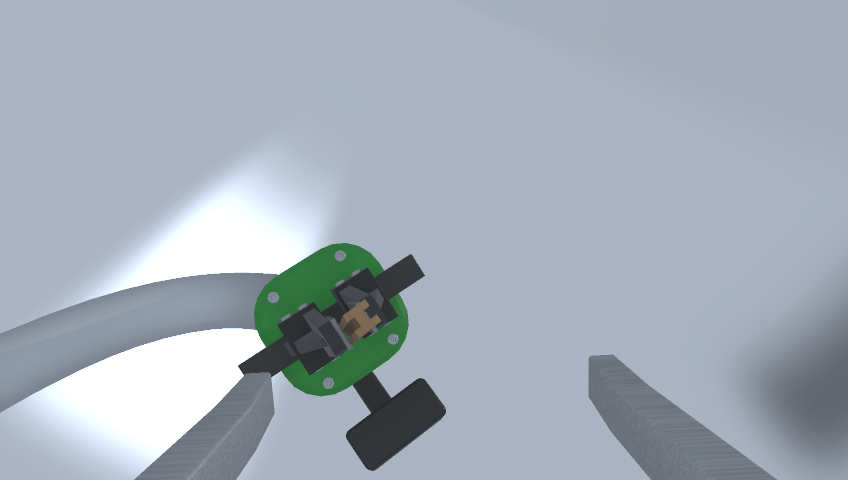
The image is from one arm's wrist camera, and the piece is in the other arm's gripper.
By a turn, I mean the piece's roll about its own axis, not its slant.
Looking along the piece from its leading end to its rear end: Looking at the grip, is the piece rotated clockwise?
No

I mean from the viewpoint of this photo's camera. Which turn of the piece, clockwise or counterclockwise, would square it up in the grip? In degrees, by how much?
4° clockwise

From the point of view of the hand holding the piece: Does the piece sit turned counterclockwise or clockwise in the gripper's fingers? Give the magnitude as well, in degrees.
4° clockwise

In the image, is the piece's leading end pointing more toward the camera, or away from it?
Toward
